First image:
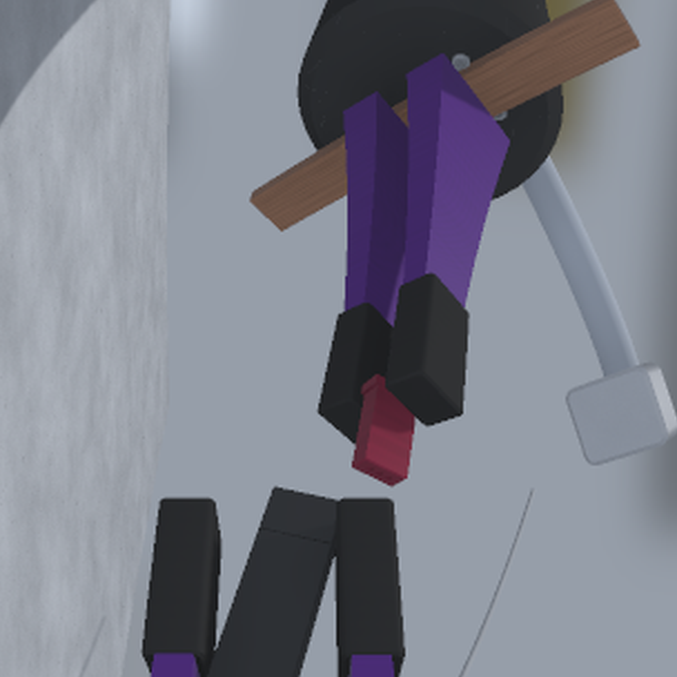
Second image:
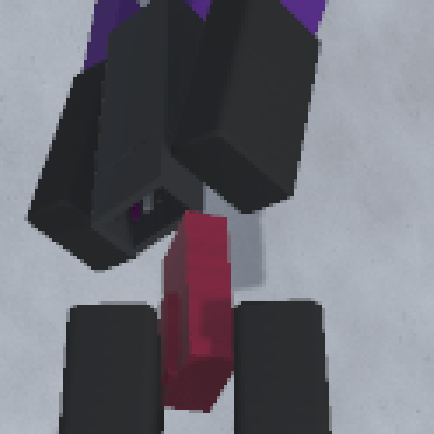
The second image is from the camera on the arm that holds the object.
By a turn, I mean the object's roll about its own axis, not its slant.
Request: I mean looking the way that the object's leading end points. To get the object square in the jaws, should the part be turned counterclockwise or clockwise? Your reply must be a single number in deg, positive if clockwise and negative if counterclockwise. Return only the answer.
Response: -18.4

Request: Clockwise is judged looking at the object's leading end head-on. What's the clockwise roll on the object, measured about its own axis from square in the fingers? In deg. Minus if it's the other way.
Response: -18.4

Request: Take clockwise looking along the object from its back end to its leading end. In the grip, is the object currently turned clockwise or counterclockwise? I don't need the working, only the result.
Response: clockwise
